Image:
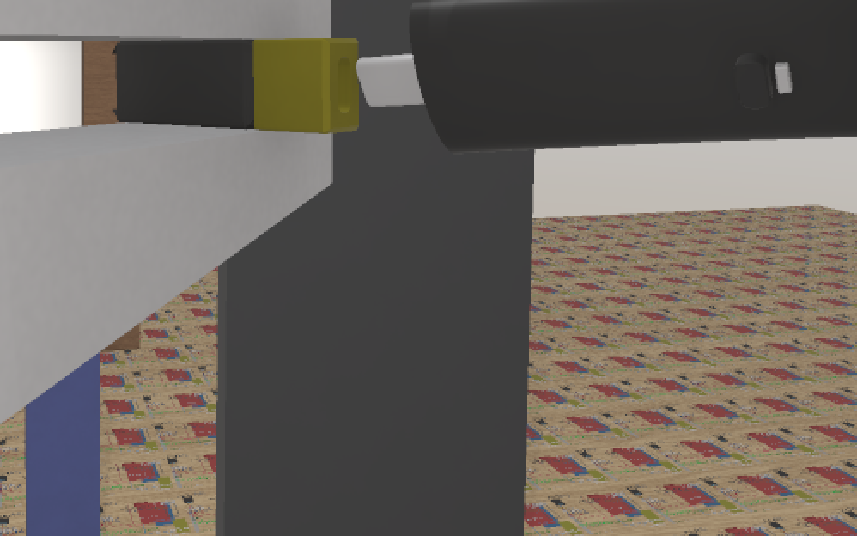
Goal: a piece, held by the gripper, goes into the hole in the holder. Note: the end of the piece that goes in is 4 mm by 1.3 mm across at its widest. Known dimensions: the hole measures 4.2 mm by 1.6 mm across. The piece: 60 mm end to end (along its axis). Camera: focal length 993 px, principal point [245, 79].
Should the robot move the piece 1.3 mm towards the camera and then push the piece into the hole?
Not yet. Tilt the piece's back end 4.1° down in the image and 3.8° towards the camera, pivoting on its leading end. Roll it 27.5° clockwise, as seen from its back end. Then make that move, and slide it straight in.

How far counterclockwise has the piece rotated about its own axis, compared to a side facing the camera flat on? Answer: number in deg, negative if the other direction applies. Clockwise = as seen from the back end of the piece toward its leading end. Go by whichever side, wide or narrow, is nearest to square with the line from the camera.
27.1

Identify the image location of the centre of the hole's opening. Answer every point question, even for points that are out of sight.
[344, 85]

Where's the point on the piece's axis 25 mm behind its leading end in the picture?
[730, 58]

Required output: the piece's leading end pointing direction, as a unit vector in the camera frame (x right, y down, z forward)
[-0.79, 0.06, 0.61]

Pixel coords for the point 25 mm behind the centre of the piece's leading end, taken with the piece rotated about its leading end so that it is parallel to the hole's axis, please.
[724, 88]

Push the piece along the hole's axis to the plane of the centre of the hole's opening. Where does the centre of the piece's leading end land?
[354, 82]

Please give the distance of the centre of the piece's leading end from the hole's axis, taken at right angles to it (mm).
1.3 mm
